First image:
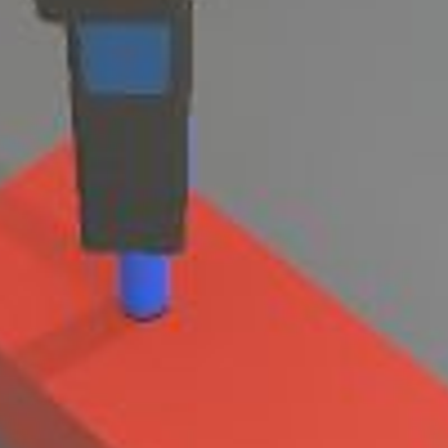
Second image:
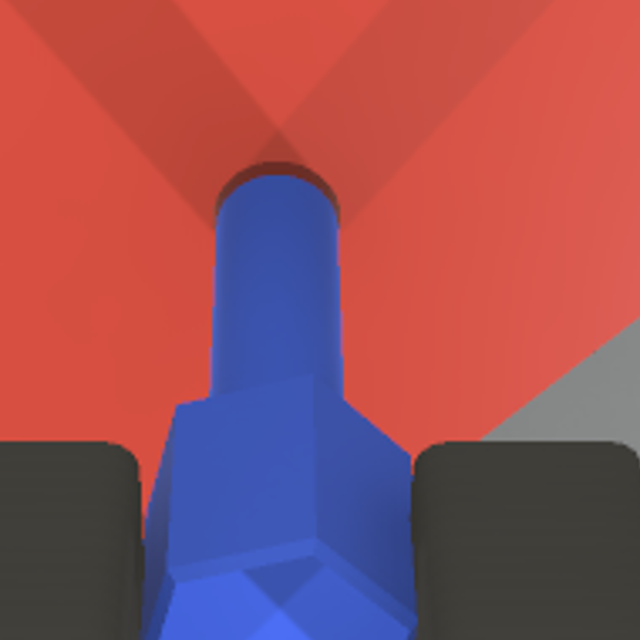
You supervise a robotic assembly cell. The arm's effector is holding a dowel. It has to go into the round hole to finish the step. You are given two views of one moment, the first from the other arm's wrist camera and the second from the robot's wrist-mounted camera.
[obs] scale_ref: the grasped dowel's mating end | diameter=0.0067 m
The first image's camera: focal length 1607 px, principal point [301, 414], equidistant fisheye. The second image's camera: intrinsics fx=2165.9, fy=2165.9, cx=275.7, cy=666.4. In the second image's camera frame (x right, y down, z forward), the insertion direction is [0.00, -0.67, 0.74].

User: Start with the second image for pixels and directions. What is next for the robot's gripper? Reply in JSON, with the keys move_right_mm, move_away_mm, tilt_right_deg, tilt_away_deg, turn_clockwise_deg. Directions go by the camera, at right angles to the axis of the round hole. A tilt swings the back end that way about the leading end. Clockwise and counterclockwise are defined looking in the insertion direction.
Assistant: {"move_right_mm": 0.0, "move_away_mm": -0.1, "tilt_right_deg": 0, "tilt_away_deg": 0, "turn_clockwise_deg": 0}
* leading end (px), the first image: [144, 297]
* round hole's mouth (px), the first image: [143, 301]
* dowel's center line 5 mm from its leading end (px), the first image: [143, 273]
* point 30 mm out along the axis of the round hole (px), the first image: [138, 149]
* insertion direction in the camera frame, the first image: [-0.06, 0.57, 0.82]
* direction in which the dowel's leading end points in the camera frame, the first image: [-0.06, 0.57, 0.82]
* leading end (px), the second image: [277, 229]
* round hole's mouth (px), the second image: [277, 218]
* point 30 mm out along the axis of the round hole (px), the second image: [276, 563]
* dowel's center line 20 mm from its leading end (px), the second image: [276, 445]
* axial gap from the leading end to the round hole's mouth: 1.0 mm
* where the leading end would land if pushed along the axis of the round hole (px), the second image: [277, 219]
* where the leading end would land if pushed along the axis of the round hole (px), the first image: [144, 301]
